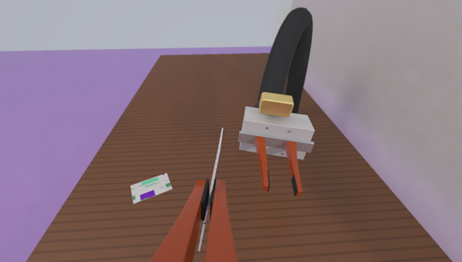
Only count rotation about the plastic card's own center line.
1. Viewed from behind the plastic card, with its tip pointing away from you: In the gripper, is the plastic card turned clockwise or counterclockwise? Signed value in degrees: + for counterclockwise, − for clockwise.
-11
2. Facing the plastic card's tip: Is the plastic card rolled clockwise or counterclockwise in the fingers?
Counterclockwise
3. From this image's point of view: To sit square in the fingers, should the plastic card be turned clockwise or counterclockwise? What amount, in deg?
Counterclockwise, 11°
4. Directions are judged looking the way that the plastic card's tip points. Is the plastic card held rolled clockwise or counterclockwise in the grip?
Clockwise
